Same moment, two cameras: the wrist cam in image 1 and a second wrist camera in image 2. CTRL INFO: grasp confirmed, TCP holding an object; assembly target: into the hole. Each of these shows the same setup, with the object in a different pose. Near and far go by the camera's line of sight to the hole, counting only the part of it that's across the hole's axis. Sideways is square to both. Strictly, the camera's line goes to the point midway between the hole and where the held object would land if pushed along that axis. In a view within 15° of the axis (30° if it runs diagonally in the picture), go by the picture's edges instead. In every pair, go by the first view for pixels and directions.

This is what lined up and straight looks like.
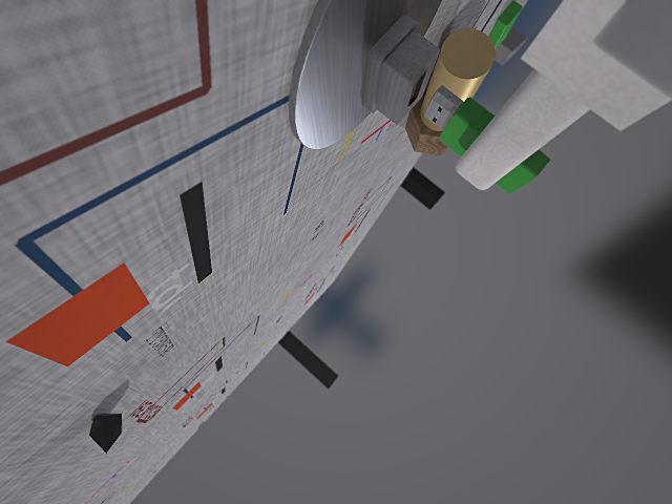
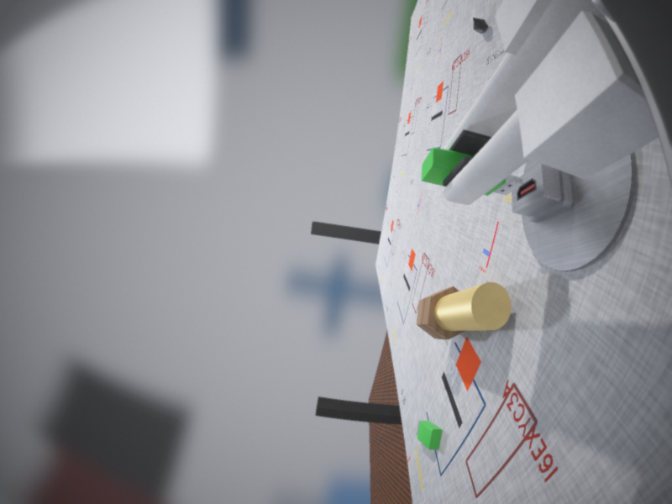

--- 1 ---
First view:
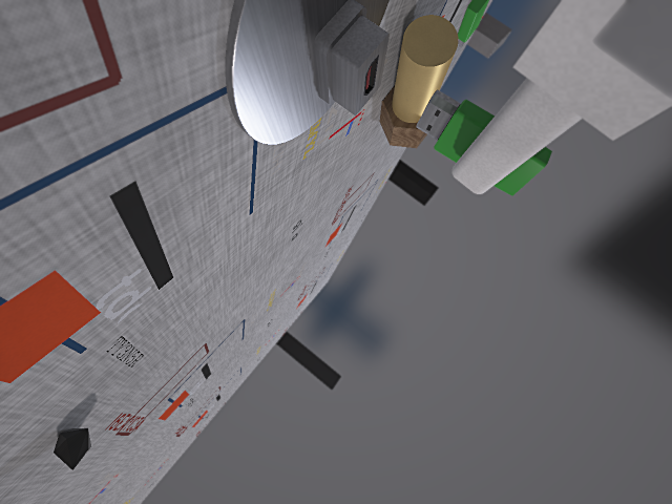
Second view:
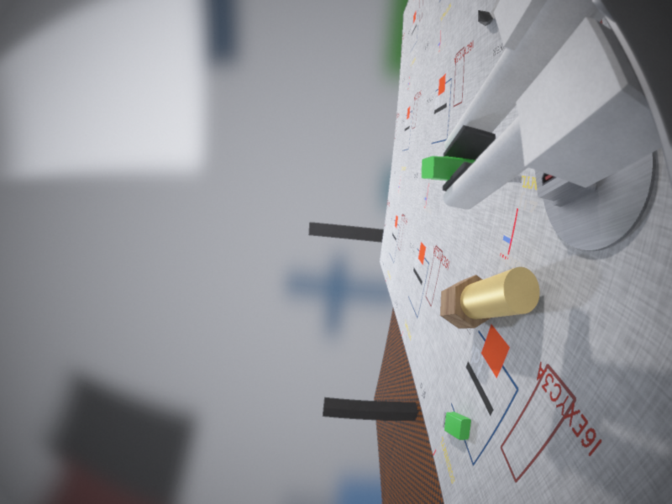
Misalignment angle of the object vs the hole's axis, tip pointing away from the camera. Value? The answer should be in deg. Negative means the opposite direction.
-2
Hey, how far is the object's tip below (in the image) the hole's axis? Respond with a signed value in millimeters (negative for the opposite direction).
-1.6
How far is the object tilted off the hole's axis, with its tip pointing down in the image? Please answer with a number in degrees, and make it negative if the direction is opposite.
+4

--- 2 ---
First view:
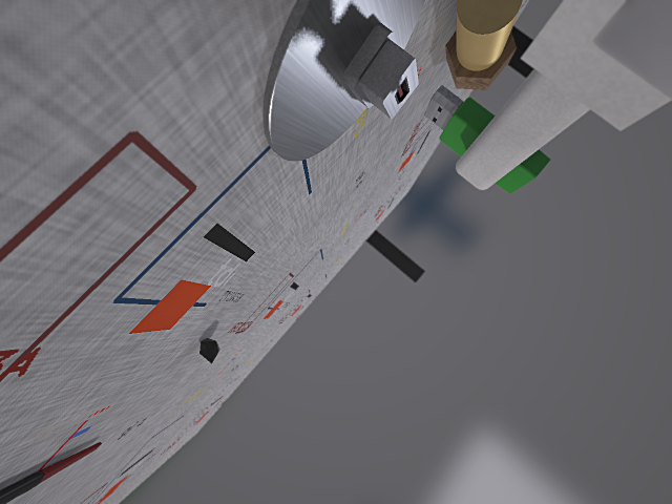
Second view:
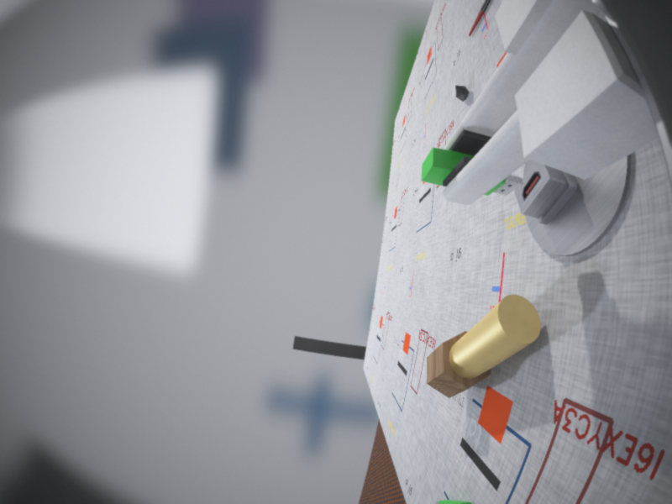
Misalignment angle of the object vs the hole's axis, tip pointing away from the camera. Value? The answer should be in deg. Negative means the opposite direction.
0
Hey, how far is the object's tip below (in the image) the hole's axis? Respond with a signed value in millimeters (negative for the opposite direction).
-3.0
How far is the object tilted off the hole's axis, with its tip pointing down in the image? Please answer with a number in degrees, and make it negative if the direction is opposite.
0

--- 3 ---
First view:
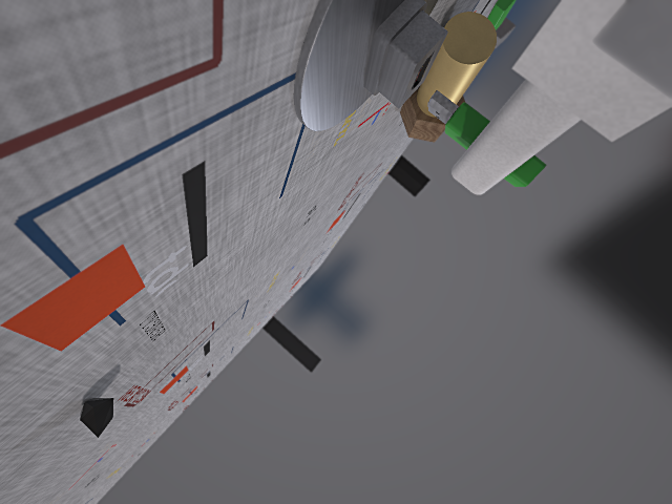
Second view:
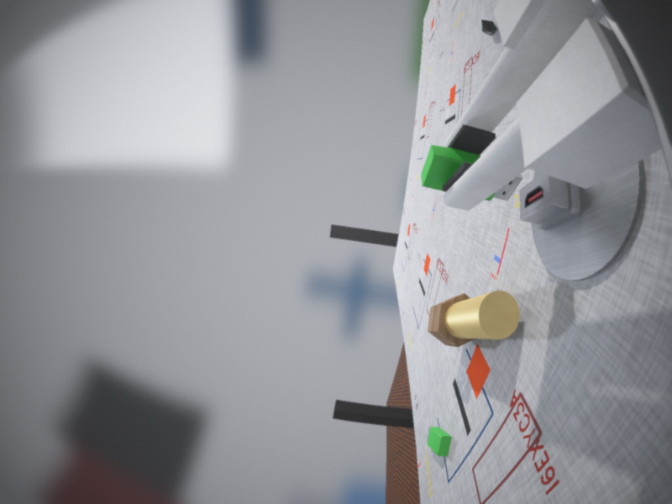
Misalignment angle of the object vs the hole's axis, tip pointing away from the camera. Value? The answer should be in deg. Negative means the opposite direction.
+3
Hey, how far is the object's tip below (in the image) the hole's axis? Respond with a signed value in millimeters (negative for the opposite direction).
+4.0
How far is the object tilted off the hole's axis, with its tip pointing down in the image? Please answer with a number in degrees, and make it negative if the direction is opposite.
+3

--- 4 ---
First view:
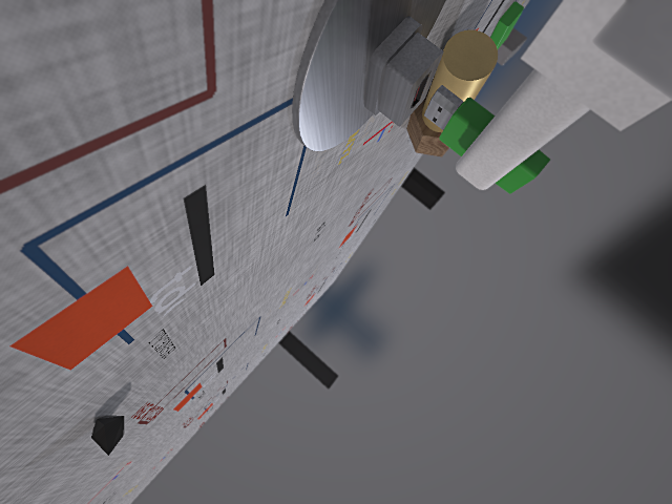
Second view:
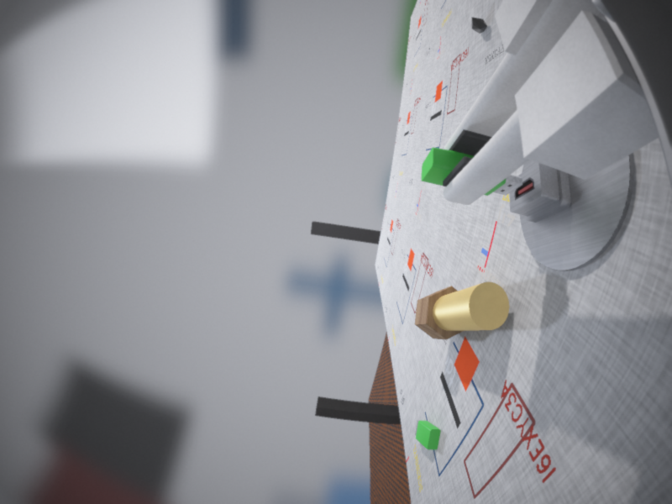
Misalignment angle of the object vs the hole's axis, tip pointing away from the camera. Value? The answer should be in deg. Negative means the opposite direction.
0
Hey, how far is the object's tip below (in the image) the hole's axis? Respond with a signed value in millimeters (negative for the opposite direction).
0.0
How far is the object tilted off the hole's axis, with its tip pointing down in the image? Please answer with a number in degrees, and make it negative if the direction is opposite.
0

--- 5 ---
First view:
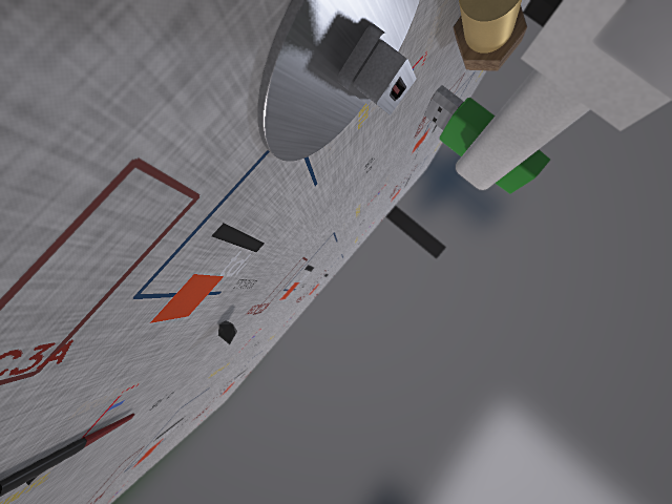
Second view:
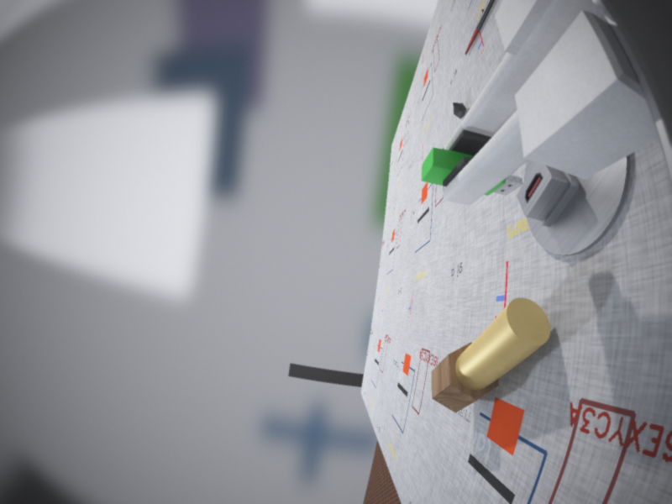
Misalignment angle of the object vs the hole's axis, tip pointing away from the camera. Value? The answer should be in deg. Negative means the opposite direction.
0
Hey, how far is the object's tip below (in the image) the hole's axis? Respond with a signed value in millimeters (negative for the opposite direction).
-3.3
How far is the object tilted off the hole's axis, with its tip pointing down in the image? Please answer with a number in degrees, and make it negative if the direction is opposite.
0
